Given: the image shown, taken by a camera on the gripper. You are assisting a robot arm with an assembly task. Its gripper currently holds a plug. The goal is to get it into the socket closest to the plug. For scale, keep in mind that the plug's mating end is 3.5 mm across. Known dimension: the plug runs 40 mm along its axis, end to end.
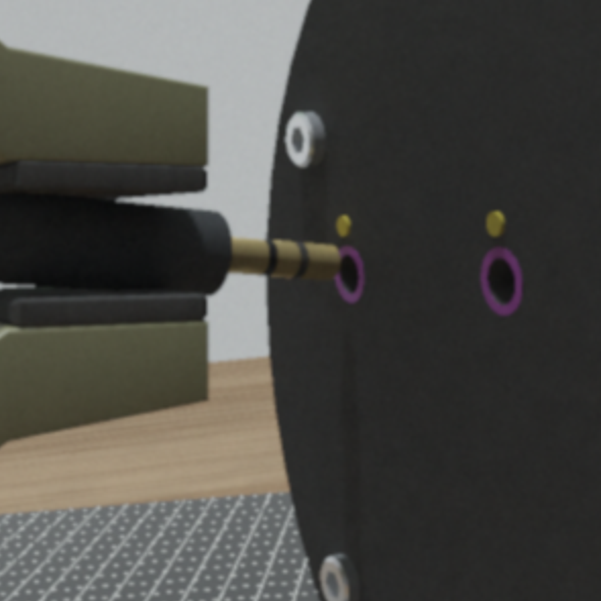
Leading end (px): x=334, y=263
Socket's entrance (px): x=349, y=274
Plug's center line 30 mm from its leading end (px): x=43, y=239
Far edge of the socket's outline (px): x=339, y=275
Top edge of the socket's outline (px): x=346, y=254
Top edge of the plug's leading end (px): x=334, y=251
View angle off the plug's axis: 55 degrees
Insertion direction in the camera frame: [0.82, -0.09, 0.56]
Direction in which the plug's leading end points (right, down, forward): [0.76, 0.08, 0.65]
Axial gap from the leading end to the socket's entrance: 1.3 mm
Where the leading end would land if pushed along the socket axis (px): x=345, y=262
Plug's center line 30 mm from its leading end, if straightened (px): x=31, y=297

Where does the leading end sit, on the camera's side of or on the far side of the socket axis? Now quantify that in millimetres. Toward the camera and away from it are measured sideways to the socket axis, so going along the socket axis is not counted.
Far side, 0.4 mm

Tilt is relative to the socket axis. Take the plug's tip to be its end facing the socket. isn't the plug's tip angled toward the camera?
no

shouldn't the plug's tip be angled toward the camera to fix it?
yes

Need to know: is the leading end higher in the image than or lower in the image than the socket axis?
Higher

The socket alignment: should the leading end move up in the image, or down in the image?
Down
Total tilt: 11 degrees
